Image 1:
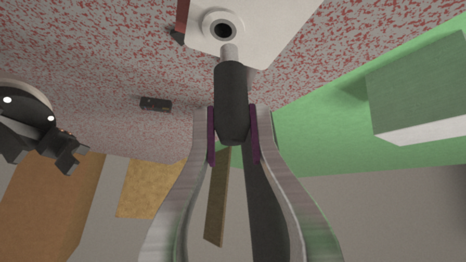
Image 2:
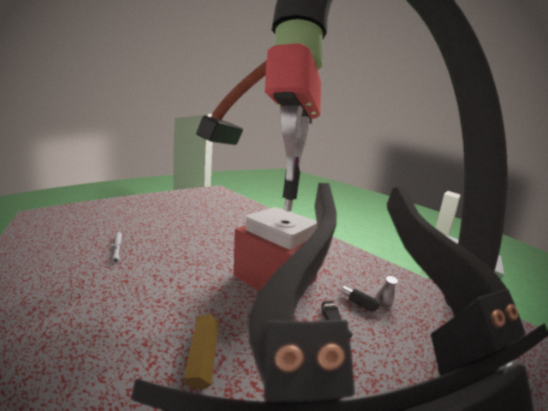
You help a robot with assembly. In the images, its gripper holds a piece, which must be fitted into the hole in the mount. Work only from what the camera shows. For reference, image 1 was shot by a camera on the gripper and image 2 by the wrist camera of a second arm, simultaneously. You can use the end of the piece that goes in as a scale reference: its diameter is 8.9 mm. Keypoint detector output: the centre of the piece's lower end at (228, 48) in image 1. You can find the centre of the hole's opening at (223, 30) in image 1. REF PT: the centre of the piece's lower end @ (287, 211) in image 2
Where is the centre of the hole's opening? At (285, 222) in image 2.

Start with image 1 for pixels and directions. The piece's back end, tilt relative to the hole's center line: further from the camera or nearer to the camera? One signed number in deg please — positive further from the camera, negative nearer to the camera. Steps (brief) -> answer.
If it were straight, the piece would be seen about 47° from end-on
It's seen about 46° from end-on
Its back end leans 47 - 46 = 1° nearer to the camera, so its tip points further from the camera
Answer: -1

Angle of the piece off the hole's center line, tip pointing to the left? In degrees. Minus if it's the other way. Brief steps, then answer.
Tip at (228, 48)
30 mm back along its center line: (231, 101)
If it were straight, that would be at (222, 101)
The difference has a component of 8.6 px to the right
At about 2.25 px/mm, that's 8.6 / 2.25 = 3.8 mm
Its back end leans asin(3.8 / 30) = 7° that way, so its tip points to the left
Answer: 7
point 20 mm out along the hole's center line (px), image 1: (218, 62)
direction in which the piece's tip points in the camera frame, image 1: [-0.04, -0.94, 0.33]
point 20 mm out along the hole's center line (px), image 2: (287, 204)
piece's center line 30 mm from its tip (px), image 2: (291, 182)
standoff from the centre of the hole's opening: 11.1 mm
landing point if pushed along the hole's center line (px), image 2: (286, 220)
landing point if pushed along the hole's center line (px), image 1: (231, 30)

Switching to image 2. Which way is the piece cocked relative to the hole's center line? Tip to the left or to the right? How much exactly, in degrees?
left, 1°
